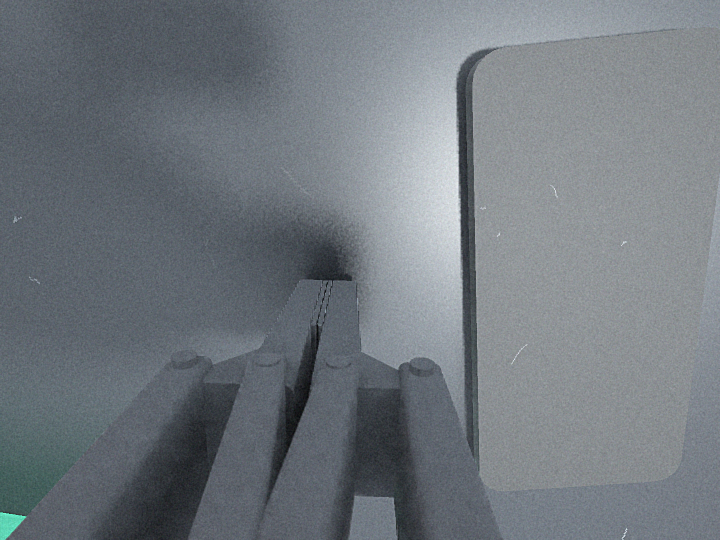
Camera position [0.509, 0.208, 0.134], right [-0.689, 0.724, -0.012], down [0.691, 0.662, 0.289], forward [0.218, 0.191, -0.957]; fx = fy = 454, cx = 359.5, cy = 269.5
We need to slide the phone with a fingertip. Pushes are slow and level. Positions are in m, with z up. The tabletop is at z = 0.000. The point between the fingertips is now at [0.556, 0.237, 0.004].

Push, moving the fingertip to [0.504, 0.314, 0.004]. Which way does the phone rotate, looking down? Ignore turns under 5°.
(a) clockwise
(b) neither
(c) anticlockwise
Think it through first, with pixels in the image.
The push goes from [327, 316] to [620, 362].
In the image, it goes mostly right.
The center of mass is at [583, 290].
The push's line passes below the center of mass.
Pushing right, below the center of mass, turns it counterclockwise.
Answer: c

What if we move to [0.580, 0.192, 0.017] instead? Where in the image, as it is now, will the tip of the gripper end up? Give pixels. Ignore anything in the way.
[145, 286]

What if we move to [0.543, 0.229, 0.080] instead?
[308, 425]

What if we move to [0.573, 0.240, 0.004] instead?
[298, 357]

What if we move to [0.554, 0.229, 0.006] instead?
[312, 297]
